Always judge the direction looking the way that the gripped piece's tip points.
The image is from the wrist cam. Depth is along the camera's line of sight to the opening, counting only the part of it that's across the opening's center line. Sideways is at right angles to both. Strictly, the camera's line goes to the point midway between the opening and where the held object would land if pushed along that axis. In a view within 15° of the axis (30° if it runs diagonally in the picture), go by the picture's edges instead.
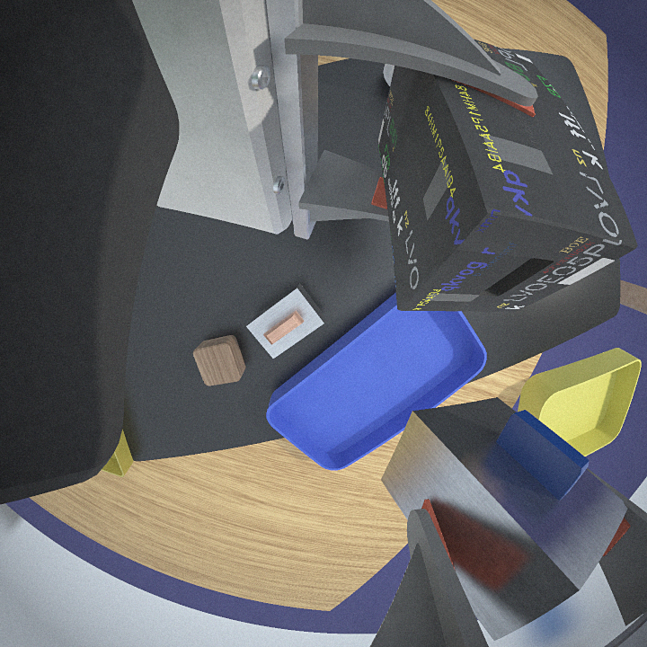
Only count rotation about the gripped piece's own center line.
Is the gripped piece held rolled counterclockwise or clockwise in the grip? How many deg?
clockwise, 20°
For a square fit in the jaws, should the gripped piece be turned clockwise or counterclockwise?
counterclockwise
